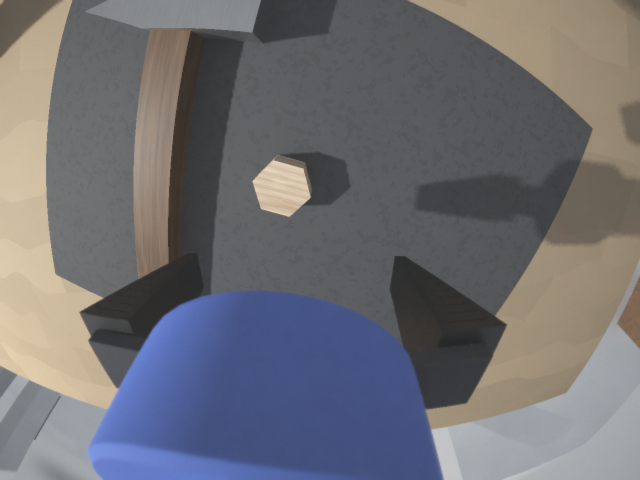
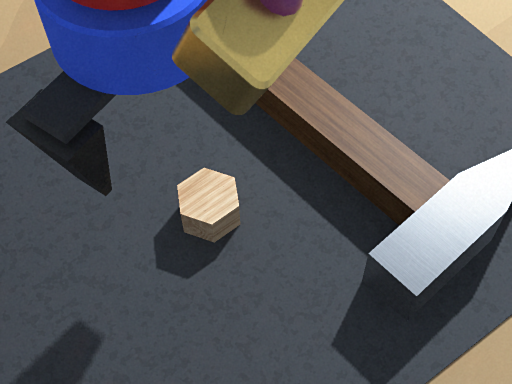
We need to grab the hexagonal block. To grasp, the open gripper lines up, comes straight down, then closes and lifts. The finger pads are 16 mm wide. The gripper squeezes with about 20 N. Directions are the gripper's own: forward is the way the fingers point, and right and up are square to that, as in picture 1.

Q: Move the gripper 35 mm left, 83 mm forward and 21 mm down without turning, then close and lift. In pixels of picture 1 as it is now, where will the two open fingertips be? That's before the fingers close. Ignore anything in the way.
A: (200, 233) and (311, 234)

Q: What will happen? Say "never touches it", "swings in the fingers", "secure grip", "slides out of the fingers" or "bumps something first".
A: never touches it

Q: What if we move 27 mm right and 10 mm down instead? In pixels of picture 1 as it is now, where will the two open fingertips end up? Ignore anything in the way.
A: (264, 292) and (446, 291)

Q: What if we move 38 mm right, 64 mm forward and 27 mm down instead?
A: (300, 255) and (422, 256)

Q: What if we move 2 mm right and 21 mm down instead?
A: (212, 308) and (389, 312)

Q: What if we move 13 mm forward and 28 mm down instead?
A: (219, 303) and (379, 306)

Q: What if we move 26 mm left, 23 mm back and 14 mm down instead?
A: (135, 324) and (330, 338)

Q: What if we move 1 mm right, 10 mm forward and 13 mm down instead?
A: (214, 281) and (385, 284)

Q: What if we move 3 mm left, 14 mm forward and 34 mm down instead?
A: (217, 311) and (371, 315)

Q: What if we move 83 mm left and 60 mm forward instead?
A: (124, 219) and (231, 217)
